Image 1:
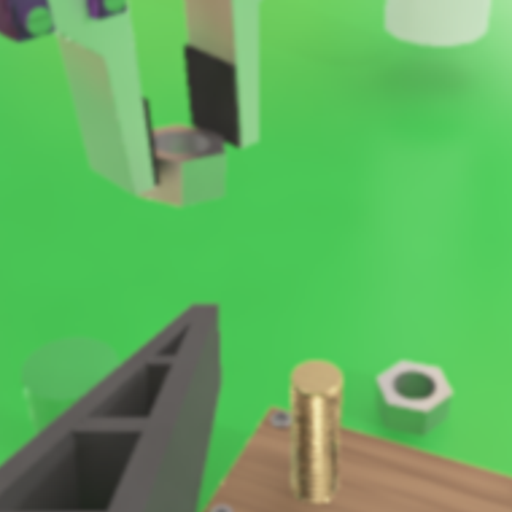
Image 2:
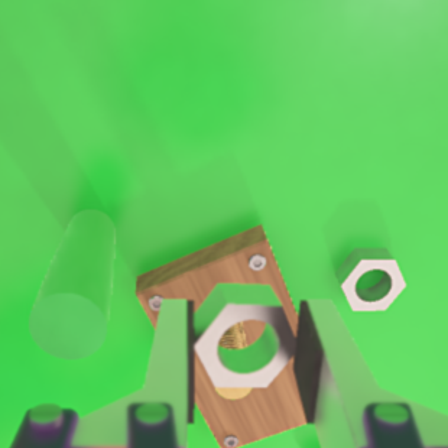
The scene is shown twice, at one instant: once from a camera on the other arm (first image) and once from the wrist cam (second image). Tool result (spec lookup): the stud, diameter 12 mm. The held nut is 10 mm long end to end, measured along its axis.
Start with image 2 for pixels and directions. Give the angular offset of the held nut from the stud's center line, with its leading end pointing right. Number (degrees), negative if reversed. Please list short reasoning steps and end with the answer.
Leading end at (237, 323)
10 mm back along its center line: (247, 347)
If it were straight, that would be at (241, 348)
The difference has a component of 6.1 px right
At about 4.95 px/mm, that's 6.1 / 4.95 = 1.2 mm
Its tail end leans asin(1.2 / 10) = 7° that way, so its leading end points left
=> -7

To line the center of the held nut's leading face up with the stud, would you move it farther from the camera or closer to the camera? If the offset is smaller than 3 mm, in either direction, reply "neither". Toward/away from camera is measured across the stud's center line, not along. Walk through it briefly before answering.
Image 2: leading end at (237, 323), stud at (234, 384)
Image 1: leading end at (180, 186), stud at (316, 376)
Let g be the gap along the axis, d the offset away from image 2's camera, and s the offset to the right in image 2
s ≈ 3.2 mm
In image 2 it looks -12.9 mm out along the axis: 0.6 g + 0.8 d - 0.01 s = -12.9
In image 1 it looks 41.5 mm out along the axis: 0.75 g - 0.37 d + 0.54 s = 41.5
Solving: g = 32.9 mm, d = -40.8 mm
=> farther
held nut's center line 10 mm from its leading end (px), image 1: (179, 143)
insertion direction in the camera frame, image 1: [-0.02, 0.77, 0.64]
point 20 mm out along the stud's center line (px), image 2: (241, 428)
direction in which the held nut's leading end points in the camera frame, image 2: [-0.15, -0.51, 0.85]
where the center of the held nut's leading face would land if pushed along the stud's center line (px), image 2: (225, 259)
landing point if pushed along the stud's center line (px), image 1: (190, 304)

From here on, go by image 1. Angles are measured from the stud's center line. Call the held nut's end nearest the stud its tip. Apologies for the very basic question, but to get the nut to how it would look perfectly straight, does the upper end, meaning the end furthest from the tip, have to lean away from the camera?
No

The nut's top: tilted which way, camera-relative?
Away from the camera.
